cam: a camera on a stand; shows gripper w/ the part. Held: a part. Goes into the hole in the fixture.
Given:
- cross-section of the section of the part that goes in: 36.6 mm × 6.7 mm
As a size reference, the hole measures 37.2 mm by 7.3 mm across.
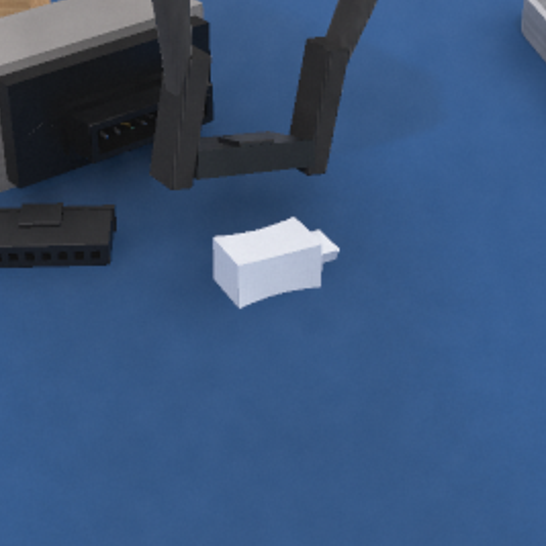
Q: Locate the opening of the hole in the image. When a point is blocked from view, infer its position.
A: (154, 123)

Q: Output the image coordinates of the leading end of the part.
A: (214, 148)

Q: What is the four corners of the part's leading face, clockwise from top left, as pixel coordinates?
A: (157, 141), (268, 130), (267, 155), (157, 167)

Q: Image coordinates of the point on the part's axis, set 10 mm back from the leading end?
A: (236, 153)

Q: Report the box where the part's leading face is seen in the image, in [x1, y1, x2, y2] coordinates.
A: [157, 130, 268, 167]

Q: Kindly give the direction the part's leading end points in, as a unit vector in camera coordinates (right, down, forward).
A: [-0.59, -0.26, 0.76]

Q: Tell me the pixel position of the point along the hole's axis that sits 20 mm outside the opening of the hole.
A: (196, 148)

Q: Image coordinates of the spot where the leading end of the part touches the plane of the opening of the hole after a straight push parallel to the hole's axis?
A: (164, 119)

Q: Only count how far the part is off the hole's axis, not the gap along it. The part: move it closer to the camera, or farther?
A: Closer

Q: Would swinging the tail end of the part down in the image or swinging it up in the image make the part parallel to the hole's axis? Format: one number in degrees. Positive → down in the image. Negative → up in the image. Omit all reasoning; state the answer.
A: 10

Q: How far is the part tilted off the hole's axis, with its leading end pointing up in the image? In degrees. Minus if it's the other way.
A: -10

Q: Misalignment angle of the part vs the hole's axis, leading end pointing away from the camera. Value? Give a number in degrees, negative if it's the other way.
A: 8

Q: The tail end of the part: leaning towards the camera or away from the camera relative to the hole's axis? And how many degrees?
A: 8 degrees towards

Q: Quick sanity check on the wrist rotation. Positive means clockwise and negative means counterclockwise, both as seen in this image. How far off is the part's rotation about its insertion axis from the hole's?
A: 12°

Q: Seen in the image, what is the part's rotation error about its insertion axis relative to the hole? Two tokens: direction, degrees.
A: clockwise 12

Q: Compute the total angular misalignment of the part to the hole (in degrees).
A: 13
